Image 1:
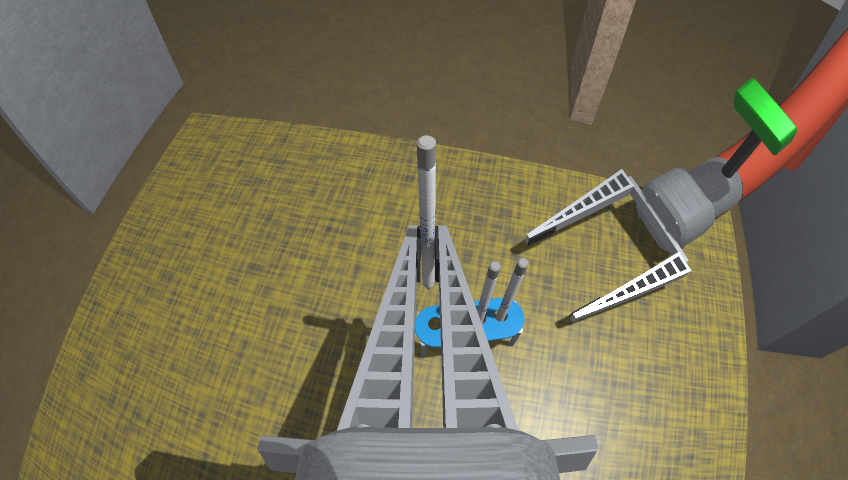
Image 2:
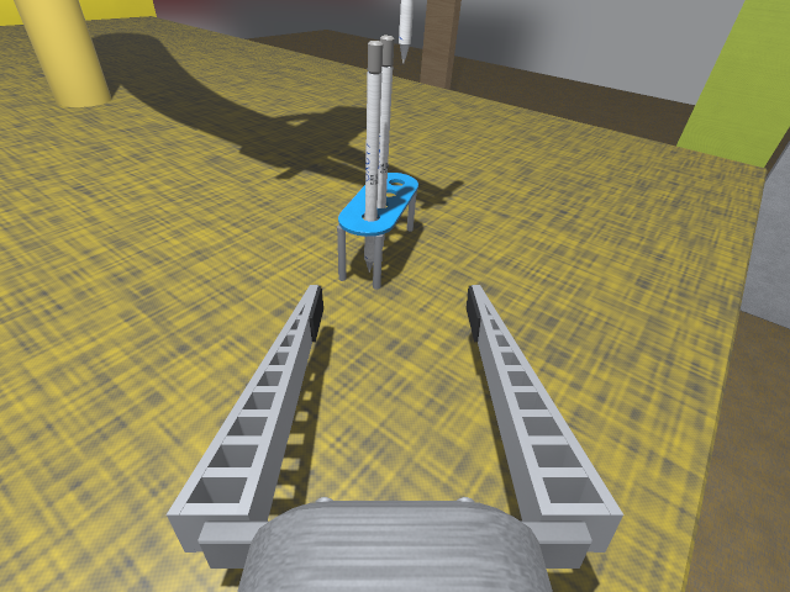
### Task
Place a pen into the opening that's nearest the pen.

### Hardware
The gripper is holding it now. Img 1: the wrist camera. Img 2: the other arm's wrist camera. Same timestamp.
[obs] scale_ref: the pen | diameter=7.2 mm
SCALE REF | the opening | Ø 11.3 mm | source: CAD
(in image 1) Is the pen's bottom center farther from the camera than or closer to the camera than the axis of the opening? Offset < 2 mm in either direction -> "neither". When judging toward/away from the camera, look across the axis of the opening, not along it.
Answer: closer

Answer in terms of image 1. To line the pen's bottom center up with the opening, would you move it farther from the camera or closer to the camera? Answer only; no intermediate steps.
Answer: farther

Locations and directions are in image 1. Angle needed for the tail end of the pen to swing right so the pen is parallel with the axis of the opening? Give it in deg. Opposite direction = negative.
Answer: 0.3

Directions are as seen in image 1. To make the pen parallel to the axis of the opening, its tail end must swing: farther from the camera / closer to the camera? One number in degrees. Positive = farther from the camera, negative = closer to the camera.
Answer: 0.1

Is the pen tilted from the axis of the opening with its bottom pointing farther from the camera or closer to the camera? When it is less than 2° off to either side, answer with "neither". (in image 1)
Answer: neither

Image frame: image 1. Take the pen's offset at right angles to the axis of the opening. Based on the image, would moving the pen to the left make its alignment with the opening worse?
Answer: Yes

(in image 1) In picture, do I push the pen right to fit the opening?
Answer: Yes
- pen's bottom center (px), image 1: (428, 289)
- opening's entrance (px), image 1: (435, 323)
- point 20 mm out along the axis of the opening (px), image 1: (435, 314)
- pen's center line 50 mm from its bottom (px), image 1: (427, 251)
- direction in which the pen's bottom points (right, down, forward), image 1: [0.01, 0.51, 0.86]
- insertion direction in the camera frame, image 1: [0.00, 0.51, 0.86]
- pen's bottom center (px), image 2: (403, 63)
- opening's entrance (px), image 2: (396, 182)
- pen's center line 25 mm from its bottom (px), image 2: (406, 15)
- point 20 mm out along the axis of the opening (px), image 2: (398, 154)
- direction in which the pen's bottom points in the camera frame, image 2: [-0.06, 0.78, 0.63]
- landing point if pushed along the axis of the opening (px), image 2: (396, 178)
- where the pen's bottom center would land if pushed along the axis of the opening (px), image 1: (428, 327)
